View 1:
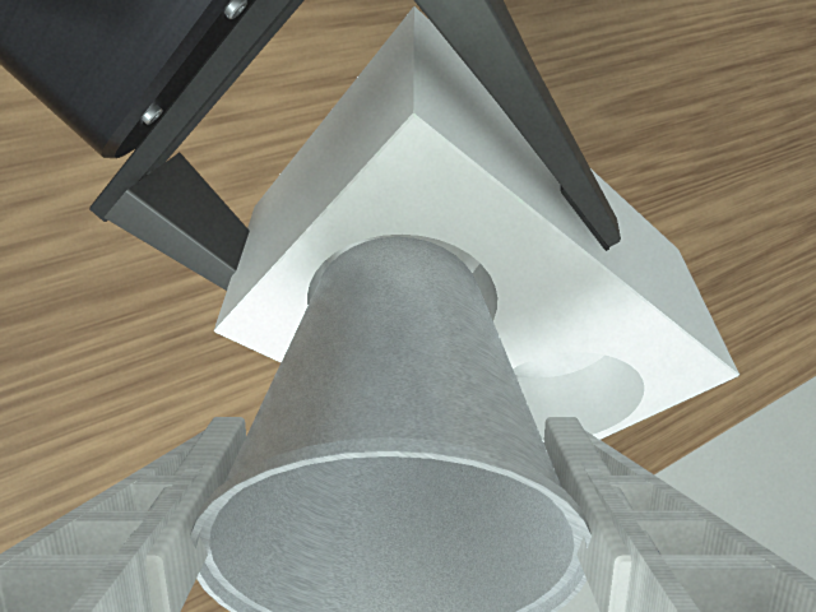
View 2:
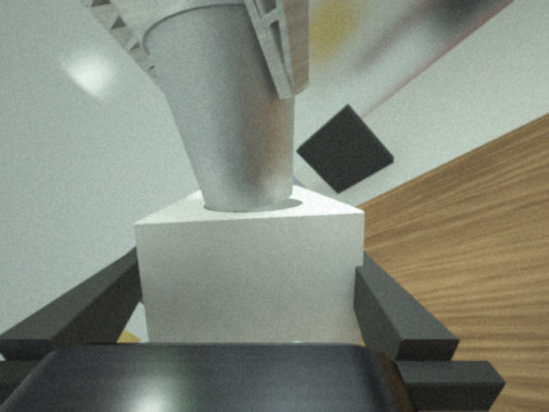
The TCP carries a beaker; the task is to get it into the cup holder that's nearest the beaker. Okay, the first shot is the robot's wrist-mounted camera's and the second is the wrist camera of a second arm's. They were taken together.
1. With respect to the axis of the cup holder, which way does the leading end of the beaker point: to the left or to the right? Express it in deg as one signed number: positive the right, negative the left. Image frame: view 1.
0
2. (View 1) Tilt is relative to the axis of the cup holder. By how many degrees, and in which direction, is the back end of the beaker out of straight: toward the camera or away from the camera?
8°, toward the camera
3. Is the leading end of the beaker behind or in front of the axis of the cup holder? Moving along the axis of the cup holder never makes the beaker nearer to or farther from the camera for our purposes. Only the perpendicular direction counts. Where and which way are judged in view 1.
In front
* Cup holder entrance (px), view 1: x=402, y=308
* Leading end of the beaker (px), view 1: x=398, y=307
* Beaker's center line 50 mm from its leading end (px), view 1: x=394, y=486
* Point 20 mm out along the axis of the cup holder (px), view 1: x=400, y=372
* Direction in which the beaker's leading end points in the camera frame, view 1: [0.00, -0.62, 0.78]
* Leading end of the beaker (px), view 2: x=250, y=198
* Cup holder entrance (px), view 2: x=254, y=203
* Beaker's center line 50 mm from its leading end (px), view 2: x=231, y=82
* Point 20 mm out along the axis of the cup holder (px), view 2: x=252, y=161
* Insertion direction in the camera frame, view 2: [0.03, 0.99, 0.16]
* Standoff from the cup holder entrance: 3 mm
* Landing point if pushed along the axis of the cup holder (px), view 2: x=250, y=204
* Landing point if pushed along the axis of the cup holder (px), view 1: x=398, y=298
